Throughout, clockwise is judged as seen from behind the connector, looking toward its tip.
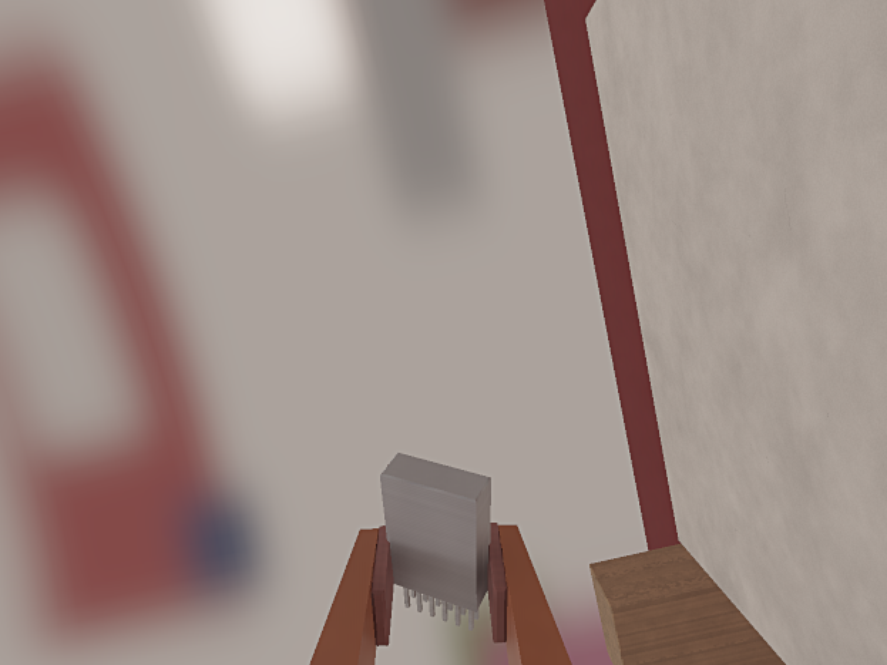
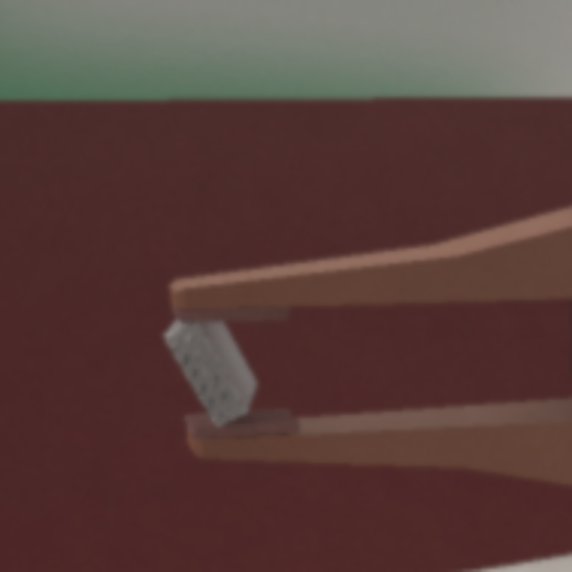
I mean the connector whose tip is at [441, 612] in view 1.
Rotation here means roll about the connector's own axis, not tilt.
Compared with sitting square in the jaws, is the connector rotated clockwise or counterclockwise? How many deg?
25.1° clockwise
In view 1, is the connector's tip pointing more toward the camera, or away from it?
away
